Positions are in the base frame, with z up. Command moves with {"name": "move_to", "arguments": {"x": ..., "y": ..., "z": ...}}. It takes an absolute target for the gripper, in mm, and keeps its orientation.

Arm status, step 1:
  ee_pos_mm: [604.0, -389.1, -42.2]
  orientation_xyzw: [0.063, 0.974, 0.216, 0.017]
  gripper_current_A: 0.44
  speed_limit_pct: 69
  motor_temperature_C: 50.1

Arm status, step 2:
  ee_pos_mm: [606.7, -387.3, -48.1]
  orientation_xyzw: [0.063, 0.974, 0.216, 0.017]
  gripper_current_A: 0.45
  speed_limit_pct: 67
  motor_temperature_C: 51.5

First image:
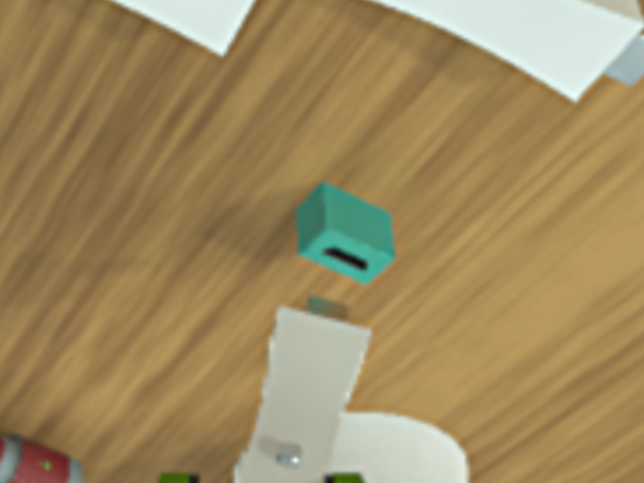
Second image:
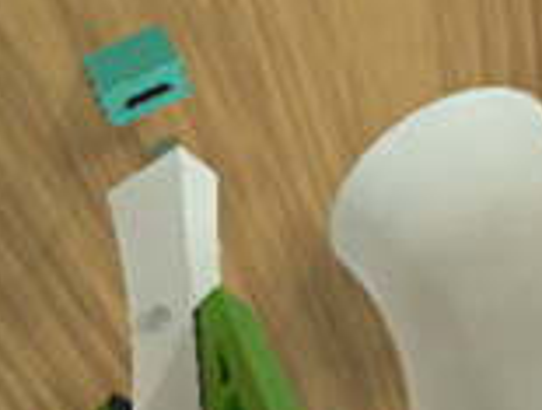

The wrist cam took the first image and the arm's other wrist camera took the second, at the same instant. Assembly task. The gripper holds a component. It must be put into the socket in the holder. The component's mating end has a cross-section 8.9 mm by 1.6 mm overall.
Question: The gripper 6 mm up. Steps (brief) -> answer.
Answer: Now at [606.7, -387.3, -48.1]
Move by [0.0, 0.0, 6.0]
x: 606.7 + 0.0 = 606.7
y: -387.3 + 0.0 = -387.3
z: -48.1 + 6.0 = -42.1
So: {"name": "move_to", "arguments": {"x": 606.7, "y": -387.3, "z": -42.1}}
